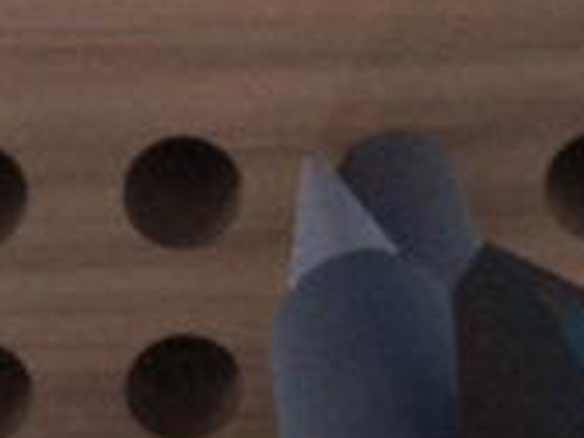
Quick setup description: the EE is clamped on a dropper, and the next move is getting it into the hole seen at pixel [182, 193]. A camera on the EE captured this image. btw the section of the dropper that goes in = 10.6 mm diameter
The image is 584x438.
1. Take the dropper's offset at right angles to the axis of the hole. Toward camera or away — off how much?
4.2 mm toward the camera.
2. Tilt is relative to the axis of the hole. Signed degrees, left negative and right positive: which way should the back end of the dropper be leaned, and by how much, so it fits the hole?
-3°
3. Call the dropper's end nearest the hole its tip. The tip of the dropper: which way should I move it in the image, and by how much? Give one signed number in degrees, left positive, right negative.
-3°
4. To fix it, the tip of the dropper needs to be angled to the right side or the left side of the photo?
It needs to be angled to the right side.
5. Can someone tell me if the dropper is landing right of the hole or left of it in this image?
It's landing right of it.
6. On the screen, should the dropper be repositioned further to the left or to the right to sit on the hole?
It should be repositioned further to the left.
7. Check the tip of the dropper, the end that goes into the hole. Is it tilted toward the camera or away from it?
Away from it
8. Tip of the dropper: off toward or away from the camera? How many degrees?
Away, 10°
